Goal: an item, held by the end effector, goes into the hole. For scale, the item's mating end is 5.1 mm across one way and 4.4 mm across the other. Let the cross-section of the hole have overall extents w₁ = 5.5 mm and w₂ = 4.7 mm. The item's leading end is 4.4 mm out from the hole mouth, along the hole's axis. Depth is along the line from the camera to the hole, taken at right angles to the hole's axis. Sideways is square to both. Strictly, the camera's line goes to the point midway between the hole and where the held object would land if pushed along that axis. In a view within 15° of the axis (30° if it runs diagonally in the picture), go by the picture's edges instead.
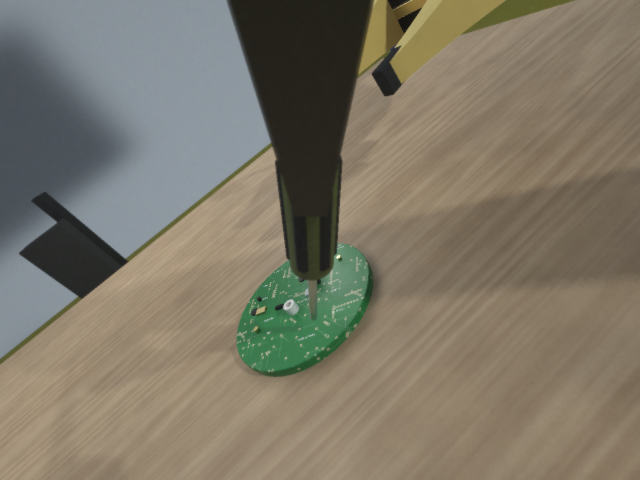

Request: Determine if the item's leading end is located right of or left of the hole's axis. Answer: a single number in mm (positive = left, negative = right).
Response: -6.4
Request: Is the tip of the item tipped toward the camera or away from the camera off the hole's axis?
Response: away
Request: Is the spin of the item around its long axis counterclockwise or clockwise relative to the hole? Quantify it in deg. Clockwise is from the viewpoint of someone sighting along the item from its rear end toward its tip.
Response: Can't tell exactly from this view: probably between 16 deg clockwise and 41 deg counterclockwise. A closer look or another angle would help.
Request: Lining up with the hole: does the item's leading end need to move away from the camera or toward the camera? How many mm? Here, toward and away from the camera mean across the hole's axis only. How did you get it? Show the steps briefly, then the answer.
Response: Tip at (313, 317), hole at (288, 304)
Gap along the axis ≈ 4.4 mm
Pushed straight in, it lands at (317, 321)
Its miss has a component of 32.0 px toward the camera
Scale that way ≈ 0.87 px/mm
Offset = 32.0 / 0.87 = 36.8 mm
So: away, 36.8 mm
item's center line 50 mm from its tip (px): (312, 271)
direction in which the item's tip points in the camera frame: [0.00, 0.66, 0.75]
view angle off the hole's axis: 56 deg
